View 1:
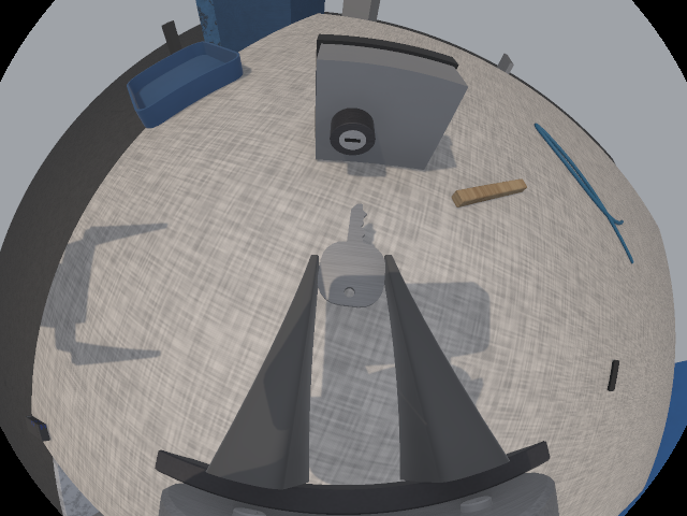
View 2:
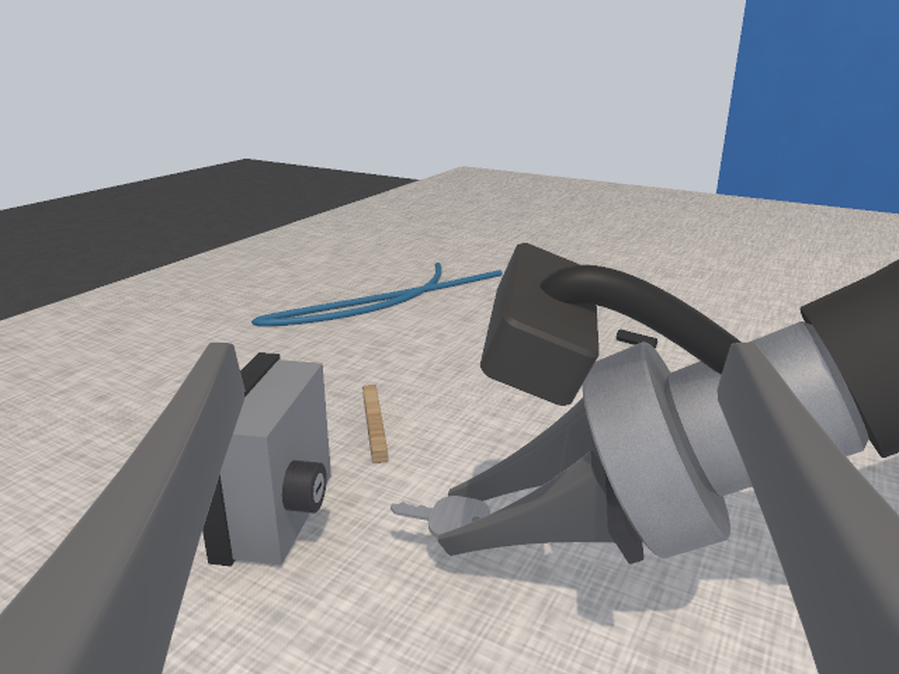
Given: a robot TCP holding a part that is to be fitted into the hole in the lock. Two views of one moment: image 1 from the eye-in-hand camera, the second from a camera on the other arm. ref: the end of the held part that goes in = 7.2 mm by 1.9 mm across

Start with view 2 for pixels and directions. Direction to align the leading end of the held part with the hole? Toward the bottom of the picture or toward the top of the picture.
up
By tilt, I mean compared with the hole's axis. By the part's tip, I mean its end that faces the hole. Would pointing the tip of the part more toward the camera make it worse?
No
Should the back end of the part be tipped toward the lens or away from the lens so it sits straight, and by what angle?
Away from the lens, 5°
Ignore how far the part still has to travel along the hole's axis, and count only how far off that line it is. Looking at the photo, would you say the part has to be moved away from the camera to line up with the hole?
No
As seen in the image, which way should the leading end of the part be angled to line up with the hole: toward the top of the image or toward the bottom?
bottom
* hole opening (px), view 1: (352, 140)
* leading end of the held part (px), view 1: (360, 204)
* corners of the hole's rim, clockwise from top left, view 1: (344, 137), (360, 139), (360, 142), (344, 141)
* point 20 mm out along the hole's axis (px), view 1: (353, 170)
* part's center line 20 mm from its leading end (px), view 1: (355, 246)
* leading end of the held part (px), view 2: (391, 506)
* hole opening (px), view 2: (318, 487)
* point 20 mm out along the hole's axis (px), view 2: (362, 492)
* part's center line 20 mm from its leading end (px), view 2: (433, 514)
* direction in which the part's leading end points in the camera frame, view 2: [-0.96, -0.12, 0.24]
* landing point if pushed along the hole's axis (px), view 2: (323, 499)
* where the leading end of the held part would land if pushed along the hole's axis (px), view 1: (358, 153)
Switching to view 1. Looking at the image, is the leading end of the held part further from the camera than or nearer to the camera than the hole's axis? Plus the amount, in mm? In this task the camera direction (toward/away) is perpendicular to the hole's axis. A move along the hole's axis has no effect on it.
9.7 mm further
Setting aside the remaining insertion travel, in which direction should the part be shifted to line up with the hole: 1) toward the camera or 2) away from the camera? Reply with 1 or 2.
1
